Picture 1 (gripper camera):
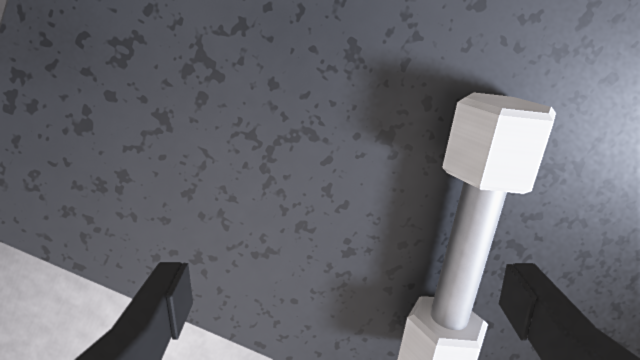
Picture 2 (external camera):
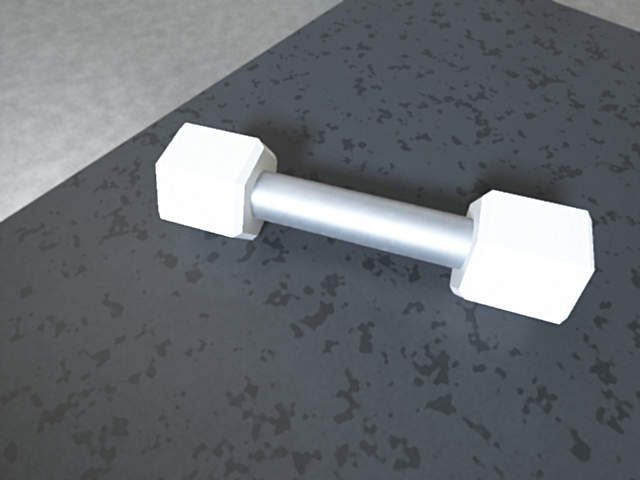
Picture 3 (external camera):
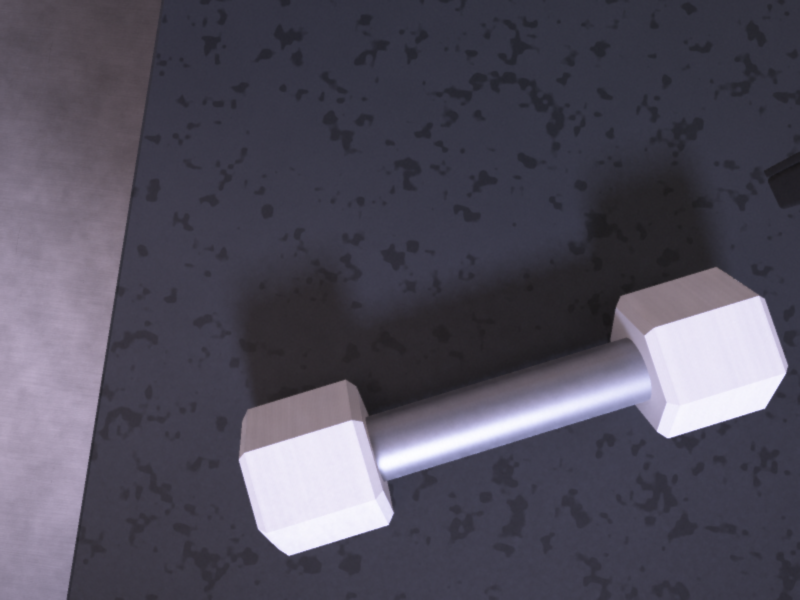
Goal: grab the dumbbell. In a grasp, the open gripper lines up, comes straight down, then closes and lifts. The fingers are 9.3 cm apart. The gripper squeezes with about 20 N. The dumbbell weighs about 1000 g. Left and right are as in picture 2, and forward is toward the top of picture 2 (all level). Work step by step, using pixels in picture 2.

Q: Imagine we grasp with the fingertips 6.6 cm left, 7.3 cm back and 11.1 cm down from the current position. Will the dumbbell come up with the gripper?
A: Open fingertips: [374, 306] and [397, 139]
Their height above the table: 3.3 cm
Way in: clear.
The fingers overlap it by 0.3 cm from their tips.
They meet a corner or a slope.
That's too steep for friction to hold.
Answer: No.
